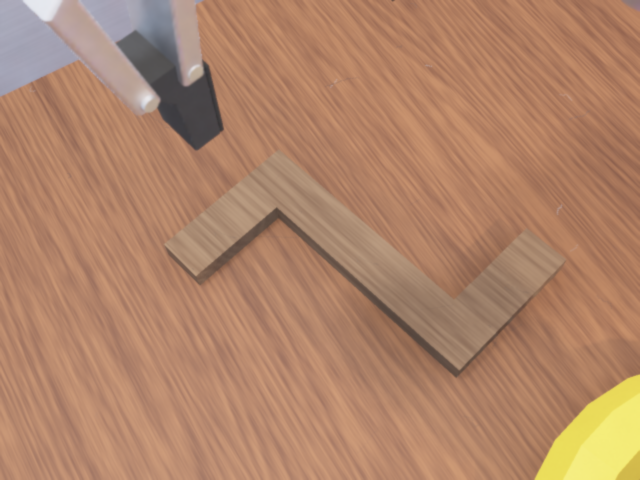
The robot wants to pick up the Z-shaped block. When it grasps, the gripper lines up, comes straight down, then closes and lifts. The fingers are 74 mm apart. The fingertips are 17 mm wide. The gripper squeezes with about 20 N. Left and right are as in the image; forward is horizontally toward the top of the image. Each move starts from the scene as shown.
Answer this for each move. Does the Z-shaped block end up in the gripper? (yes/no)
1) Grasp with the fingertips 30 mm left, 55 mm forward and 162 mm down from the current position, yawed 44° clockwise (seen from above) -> no
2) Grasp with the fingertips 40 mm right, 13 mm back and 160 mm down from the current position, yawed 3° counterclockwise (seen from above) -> yes
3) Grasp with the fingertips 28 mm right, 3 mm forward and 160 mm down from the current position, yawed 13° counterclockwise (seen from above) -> yes
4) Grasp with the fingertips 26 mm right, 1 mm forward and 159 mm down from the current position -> yes
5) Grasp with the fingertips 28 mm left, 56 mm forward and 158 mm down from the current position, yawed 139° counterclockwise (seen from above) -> no
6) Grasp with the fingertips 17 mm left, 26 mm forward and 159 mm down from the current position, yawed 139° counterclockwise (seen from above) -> no
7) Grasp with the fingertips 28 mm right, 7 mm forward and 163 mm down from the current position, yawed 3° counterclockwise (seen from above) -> yes
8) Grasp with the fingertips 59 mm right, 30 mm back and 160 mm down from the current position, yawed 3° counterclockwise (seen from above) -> no
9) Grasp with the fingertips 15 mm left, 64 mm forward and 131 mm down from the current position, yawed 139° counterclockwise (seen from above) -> no
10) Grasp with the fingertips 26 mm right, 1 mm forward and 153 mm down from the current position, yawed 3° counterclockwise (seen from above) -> no
